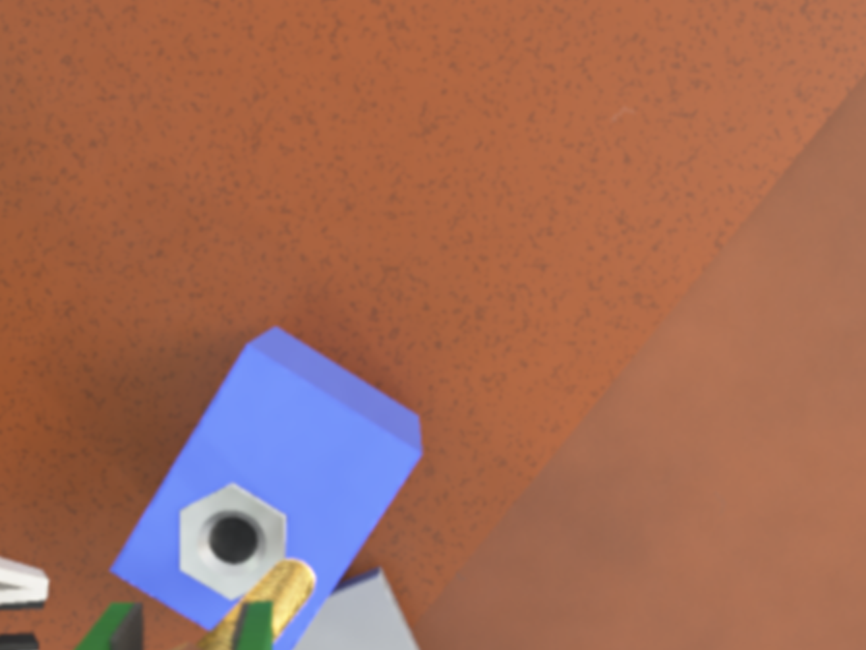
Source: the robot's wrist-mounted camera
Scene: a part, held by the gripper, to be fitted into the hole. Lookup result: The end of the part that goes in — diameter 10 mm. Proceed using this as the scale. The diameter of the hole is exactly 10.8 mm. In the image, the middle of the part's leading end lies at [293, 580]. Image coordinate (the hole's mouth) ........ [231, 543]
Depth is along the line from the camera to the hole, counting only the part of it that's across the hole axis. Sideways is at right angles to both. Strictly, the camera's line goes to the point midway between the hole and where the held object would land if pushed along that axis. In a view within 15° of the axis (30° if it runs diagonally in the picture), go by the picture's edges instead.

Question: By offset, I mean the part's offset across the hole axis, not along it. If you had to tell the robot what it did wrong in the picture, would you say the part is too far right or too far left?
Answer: I'd say it's too far right.

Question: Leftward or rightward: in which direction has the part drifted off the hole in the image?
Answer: Rightward

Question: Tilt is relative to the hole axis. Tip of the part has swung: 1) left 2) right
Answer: 2

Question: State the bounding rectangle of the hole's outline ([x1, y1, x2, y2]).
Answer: [206, 519, 256, 567]

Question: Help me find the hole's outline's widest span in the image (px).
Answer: 51

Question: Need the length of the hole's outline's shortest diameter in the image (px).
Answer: 48

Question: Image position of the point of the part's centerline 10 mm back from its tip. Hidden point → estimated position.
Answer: [278, 597]

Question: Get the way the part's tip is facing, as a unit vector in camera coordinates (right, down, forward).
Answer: [0.21, -0.17, 0.96]

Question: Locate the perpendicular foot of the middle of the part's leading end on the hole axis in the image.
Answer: [224, 555]

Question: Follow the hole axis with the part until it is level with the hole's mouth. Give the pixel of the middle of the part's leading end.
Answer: [297, 568]
